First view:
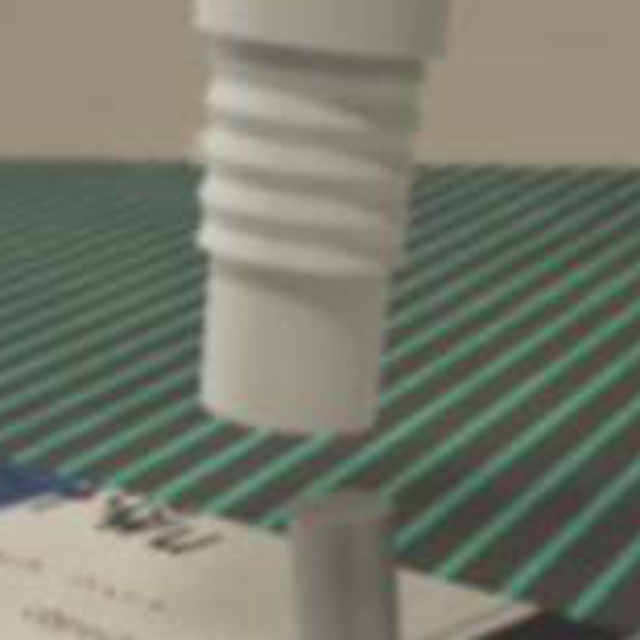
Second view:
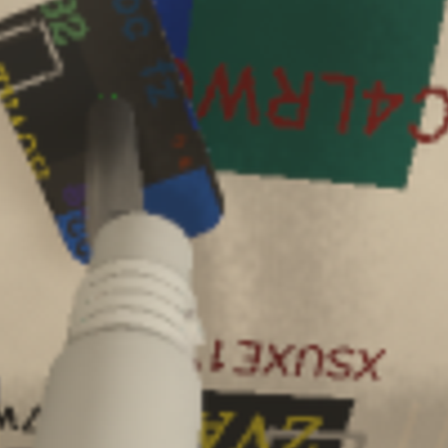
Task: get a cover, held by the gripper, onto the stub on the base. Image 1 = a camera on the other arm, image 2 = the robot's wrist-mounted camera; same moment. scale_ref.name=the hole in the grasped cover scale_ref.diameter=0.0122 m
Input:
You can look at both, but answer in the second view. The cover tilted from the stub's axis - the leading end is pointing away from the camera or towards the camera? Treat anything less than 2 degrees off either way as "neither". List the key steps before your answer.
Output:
If it were straight, the cover would be seen about 29° from end-on
It's seen about 36° from end-on
Its tail end leans 36 - 29 = 7° away from the camera, so its leading end points towards the camera
Answer: towards

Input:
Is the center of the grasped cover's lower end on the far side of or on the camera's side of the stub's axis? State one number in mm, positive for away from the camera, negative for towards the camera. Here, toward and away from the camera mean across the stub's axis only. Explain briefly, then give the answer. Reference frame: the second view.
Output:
The second view: leading end at [142, 253], stub at [117, 237]
The first view: leading end at [288, 410], stub at [339, 506]
Let g be the gap along the axis, d the offset away from the second view's camera, and s the offset to the right in the second view
s ≈ 4.5 mm
In the second view it looks 3.2 mm out along the axis: 0.46 g + 0.89 d - 0.02 s = 3.2
In the first view it looks 10.4 mm out along the axis: 0.95 g + 0.24 d + 0.19 s = 10.4
Solving: g = 10.5 mm, d = -1.7 mm
Answer: -1.7

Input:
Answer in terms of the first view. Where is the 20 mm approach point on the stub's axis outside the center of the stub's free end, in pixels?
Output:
[325, 320]

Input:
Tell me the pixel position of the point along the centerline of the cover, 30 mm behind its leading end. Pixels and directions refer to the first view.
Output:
[314, 112]

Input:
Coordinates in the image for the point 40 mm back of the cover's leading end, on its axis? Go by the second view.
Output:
[122, 404]

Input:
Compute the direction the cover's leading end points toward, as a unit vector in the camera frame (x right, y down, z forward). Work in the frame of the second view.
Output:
[0.12, -0.63, 0.77]

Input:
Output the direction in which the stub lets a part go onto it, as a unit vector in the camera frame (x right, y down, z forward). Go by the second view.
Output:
[0.00, -0.53, 0.85]

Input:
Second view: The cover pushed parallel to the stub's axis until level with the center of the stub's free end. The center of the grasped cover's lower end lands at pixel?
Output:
[140, 228]

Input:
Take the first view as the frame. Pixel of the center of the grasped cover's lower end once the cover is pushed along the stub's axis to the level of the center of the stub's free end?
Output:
[296, 505]

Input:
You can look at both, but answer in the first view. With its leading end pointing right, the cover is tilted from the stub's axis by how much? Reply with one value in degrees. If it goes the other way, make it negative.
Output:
-10
